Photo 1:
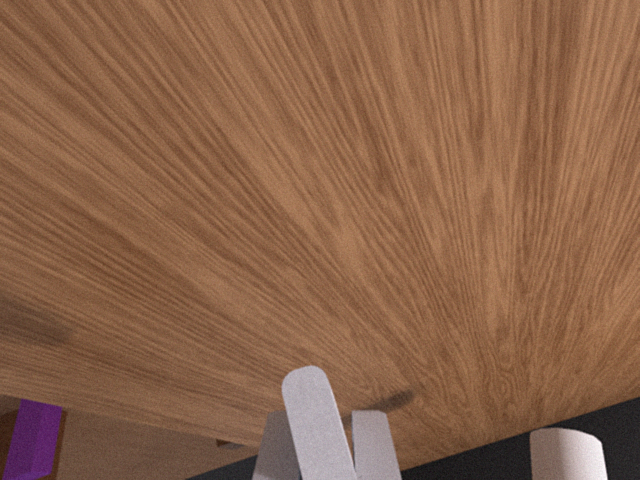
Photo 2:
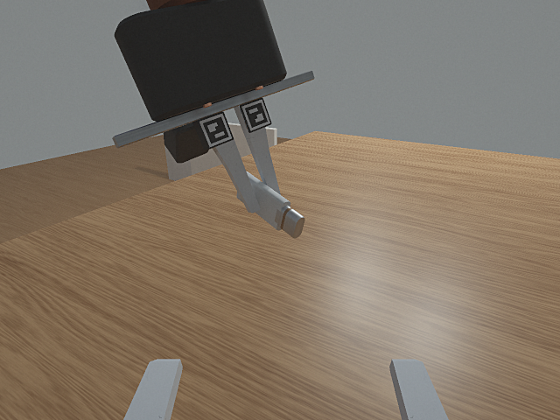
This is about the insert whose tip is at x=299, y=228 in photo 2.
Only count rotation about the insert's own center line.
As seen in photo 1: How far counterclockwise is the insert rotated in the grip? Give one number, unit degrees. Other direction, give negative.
17
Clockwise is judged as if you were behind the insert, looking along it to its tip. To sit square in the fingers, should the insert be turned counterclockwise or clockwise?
clockwise
